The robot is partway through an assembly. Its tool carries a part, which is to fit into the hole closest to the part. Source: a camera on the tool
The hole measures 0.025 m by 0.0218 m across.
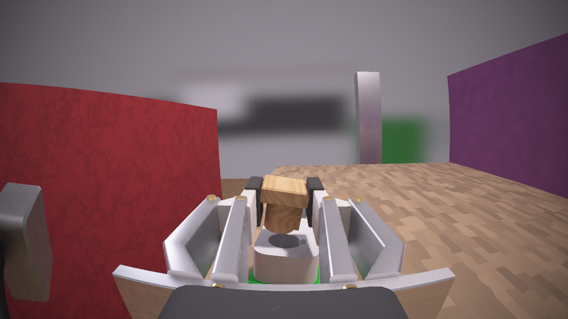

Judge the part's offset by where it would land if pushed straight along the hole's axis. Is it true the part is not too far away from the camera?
No
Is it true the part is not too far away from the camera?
No
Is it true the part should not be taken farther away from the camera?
Yes
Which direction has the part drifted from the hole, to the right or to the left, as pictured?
It has drifted to the left.
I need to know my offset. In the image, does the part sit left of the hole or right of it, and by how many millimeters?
Left of it, 4.7 mm
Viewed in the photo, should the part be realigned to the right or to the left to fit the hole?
Right
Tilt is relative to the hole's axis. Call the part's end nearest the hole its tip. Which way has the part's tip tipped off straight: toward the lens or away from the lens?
Away from the lens, by 5°.
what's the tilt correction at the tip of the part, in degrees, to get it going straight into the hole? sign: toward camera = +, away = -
+5°
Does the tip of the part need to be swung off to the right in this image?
Yes.
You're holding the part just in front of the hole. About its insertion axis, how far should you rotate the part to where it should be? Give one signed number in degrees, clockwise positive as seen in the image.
+7°
